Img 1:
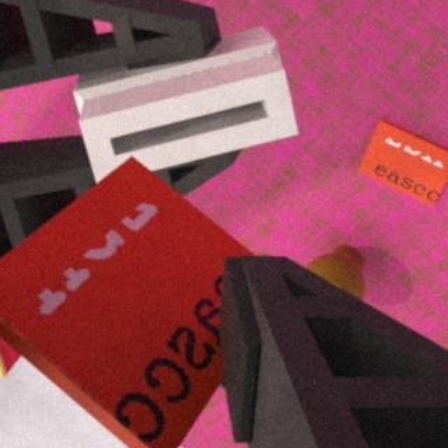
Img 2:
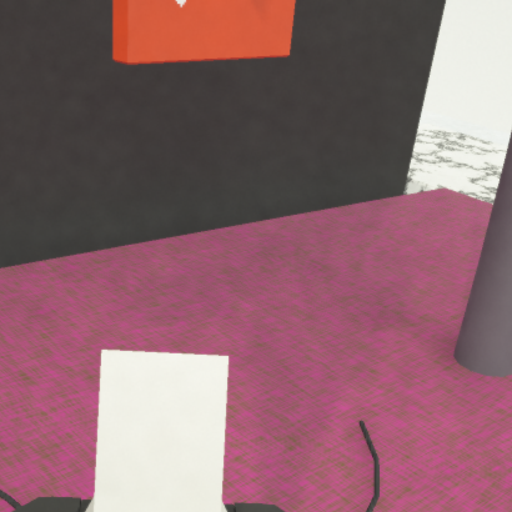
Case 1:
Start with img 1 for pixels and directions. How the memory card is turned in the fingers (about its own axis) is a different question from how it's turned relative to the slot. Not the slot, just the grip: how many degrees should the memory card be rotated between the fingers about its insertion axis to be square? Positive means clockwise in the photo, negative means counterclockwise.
-27°

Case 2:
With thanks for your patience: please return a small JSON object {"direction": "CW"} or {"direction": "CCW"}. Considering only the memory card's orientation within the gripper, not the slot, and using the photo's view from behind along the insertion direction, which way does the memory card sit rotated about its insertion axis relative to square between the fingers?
{"direction": "CW"}

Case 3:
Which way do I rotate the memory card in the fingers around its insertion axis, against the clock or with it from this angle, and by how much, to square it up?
Against the clock, 27°

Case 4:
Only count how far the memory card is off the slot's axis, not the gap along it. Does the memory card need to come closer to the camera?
Yes.

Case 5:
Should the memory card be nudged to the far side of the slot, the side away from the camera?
No

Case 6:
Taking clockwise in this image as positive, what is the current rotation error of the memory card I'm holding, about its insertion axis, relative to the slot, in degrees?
+46°

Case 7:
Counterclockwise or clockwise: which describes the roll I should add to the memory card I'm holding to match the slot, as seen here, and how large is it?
Counterclockwise, 46°.

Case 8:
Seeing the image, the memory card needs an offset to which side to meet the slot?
The right

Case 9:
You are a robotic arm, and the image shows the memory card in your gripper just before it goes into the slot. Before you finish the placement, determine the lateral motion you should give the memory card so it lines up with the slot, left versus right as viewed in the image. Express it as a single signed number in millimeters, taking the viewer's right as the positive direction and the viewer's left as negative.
+0.7 mm

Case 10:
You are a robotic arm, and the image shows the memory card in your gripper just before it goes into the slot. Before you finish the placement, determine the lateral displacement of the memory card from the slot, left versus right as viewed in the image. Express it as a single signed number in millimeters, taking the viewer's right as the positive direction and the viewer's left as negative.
-0.7 mm

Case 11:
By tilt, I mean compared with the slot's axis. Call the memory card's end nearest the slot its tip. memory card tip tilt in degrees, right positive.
29
